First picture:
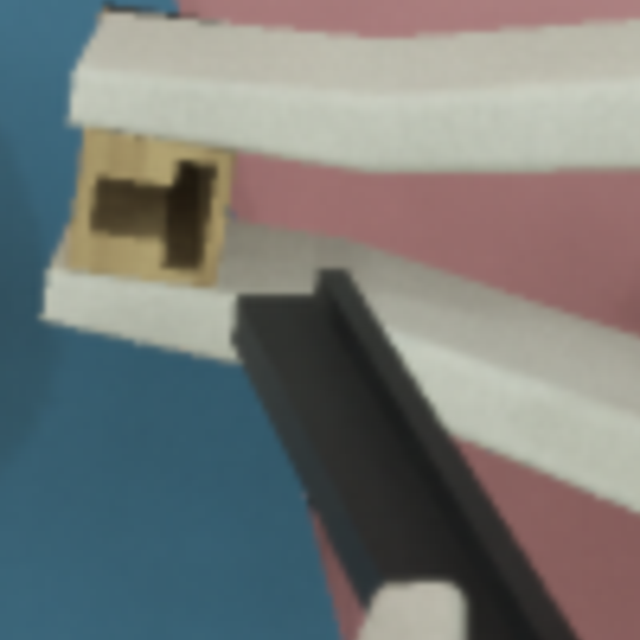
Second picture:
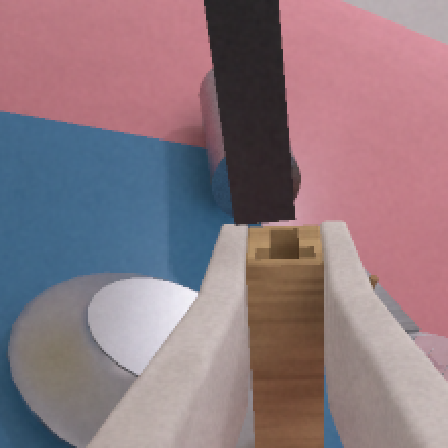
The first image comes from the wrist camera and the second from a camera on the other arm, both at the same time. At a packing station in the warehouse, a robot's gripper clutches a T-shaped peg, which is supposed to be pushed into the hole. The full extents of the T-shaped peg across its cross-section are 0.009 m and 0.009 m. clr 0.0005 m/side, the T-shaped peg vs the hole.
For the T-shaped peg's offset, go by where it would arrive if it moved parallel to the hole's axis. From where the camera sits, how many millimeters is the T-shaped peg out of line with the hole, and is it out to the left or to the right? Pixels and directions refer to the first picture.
10.8 mm, to the right
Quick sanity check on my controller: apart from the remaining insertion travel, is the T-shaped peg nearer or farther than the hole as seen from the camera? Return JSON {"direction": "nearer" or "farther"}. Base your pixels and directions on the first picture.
{"direction": "farther"}
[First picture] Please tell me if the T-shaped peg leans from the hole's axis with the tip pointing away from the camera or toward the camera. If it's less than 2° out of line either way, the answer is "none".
Toward
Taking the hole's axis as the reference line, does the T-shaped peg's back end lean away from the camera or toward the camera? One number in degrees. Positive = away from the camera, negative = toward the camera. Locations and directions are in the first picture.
5
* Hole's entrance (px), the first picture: (151, 212)
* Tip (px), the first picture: (285, 316)
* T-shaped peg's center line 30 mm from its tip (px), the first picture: (384, 496)
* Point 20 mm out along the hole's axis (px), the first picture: (147, 293)
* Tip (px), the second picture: (264, 205)
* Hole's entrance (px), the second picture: (284, 243)
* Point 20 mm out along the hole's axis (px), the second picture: (281, 136)
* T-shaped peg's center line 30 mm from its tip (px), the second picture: (244, 24)
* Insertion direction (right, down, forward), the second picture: [0.02, 0.92, 0.39]
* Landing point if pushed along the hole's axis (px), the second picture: (266, 280)
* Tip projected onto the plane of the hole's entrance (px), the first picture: (279, 260)
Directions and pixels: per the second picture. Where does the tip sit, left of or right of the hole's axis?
Left
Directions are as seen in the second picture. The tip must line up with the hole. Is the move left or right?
Right
